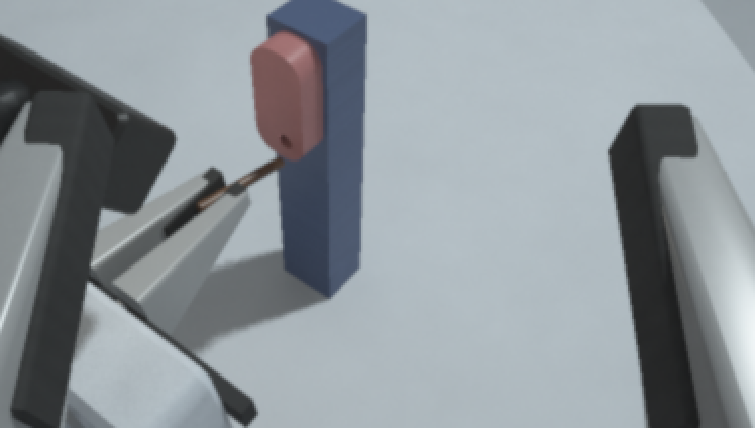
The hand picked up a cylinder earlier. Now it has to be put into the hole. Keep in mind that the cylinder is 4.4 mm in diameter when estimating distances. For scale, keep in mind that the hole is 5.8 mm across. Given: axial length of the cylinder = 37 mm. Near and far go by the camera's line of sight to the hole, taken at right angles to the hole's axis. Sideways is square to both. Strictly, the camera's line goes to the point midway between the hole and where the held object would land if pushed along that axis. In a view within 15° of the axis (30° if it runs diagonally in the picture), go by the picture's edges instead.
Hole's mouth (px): (285, 142)
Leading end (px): (281, 161)
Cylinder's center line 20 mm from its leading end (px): (238, 185)
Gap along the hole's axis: 3.3 mm
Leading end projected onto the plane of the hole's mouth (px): (286, 156)
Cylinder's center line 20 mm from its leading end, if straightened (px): (244, 191)
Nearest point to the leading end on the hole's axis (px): (279, 146)
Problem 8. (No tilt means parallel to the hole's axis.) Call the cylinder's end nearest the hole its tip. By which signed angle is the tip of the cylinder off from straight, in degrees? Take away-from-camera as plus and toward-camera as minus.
-5°
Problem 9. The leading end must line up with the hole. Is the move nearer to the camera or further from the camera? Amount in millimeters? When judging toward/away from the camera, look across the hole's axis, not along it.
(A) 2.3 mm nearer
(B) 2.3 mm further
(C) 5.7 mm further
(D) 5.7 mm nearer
D
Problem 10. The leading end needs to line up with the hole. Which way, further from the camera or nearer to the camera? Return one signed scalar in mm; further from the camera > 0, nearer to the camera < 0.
-5.7
